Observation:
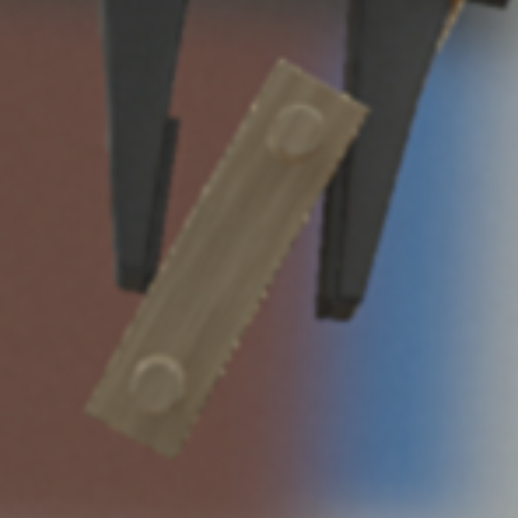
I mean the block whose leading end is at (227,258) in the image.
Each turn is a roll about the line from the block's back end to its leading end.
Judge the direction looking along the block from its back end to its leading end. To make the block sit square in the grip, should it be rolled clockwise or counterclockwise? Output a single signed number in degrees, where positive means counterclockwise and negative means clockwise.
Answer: -21
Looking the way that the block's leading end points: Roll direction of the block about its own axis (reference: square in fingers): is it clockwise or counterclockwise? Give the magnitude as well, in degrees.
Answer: 21° counterclockwise
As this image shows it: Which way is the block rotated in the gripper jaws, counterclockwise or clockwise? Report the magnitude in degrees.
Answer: 21° clockwise
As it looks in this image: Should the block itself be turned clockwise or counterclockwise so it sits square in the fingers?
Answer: Counterclockwise
